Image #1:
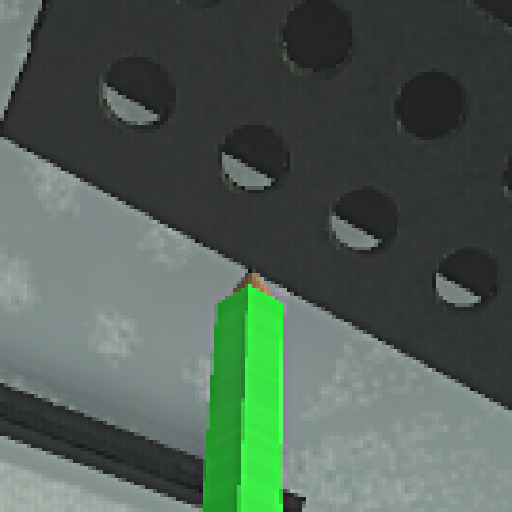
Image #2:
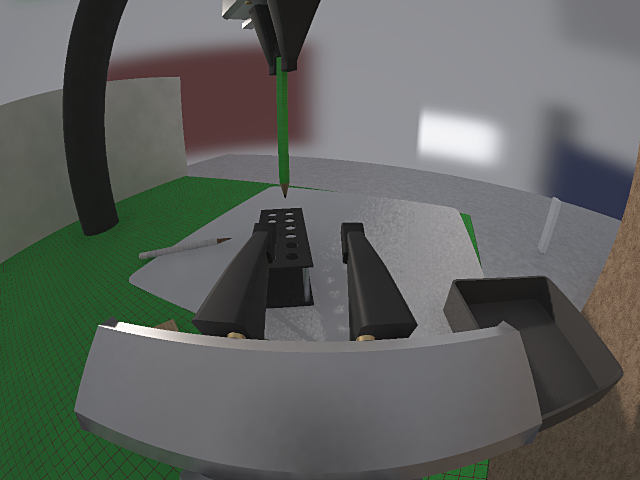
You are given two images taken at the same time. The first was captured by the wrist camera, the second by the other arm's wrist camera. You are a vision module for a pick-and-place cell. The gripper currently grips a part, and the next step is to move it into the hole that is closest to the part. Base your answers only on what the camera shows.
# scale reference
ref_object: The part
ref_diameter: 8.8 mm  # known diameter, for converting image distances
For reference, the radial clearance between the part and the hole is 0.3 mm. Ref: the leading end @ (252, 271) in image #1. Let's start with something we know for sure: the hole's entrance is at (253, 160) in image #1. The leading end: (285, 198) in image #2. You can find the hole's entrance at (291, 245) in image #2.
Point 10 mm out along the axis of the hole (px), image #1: (252, 189)
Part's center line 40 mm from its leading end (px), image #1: (244, 446)
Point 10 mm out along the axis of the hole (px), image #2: (291, 234)
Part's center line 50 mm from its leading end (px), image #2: (282, 132)
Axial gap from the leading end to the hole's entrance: 42 mm
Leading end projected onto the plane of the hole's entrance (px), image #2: (287, 245)
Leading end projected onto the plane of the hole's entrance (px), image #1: (257, 136)
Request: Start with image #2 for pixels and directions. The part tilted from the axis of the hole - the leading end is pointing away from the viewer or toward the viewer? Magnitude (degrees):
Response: 0 degrees
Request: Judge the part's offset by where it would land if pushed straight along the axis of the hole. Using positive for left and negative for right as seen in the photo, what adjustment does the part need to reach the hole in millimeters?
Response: -3 mm
